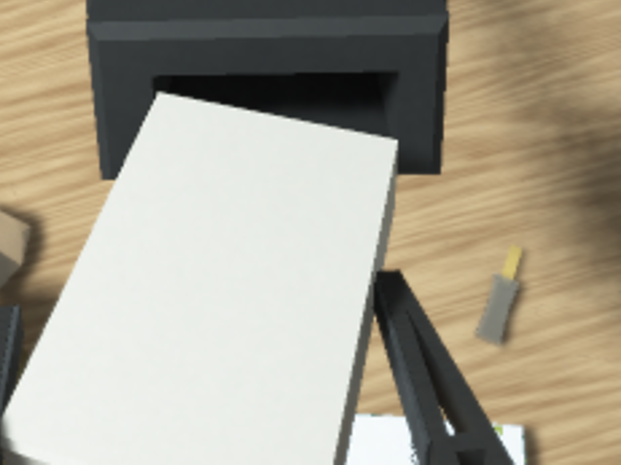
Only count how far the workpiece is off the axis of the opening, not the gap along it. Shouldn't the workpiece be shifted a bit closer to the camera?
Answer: No
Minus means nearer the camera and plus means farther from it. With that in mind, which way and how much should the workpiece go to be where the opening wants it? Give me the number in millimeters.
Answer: +2.7 mm
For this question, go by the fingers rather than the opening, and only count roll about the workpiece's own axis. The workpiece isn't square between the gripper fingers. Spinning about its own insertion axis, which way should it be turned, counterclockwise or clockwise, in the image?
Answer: clockwise
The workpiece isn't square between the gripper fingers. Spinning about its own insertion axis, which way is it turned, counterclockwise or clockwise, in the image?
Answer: counterclockwise
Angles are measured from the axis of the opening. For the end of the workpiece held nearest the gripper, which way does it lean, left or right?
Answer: left
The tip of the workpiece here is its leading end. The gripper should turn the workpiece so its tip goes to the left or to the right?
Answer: So the tip goes to the left.
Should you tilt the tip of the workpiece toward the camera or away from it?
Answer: away
